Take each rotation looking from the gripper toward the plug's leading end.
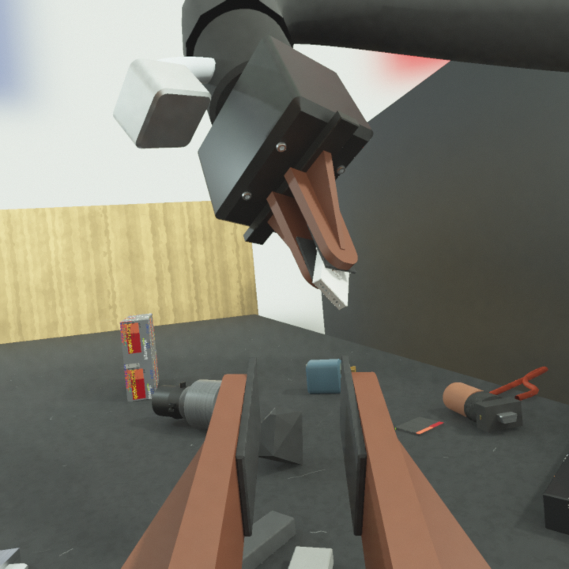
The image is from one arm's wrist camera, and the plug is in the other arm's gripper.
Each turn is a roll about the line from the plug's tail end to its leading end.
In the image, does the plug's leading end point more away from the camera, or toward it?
toward
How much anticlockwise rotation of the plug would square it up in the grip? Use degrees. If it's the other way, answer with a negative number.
-15
